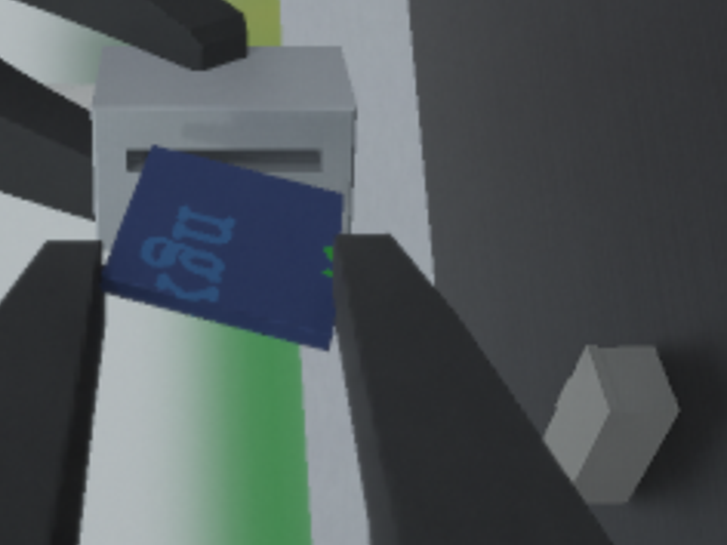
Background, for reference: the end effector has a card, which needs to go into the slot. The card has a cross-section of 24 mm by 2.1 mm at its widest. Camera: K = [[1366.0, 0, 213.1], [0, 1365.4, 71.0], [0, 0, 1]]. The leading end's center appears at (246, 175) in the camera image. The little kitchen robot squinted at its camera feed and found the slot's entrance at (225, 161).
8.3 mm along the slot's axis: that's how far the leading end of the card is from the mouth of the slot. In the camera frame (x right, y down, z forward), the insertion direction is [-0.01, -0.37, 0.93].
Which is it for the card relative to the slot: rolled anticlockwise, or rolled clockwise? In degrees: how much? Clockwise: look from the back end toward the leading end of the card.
13° clockwise
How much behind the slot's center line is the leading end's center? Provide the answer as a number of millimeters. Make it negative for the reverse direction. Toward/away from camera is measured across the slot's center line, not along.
-1.8
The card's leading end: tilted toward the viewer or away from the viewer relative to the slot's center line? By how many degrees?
1° away
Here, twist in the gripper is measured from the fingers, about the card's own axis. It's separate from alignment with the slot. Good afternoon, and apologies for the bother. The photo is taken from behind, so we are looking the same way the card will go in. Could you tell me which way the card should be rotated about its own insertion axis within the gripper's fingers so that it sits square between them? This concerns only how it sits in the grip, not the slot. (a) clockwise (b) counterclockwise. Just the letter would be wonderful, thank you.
b
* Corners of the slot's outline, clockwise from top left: (126, 149), (323, 149), (322, 172), (127, 172)
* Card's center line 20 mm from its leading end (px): (227, 255)
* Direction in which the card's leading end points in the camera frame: [0.12, -0.36, 0.92]
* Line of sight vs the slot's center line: 25°
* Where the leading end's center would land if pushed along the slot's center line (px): (244, 147)
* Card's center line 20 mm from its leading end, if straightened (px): (251, 256)
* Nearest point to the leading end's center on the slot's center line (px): (226, 190)
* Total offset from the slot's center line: 3.1 mm
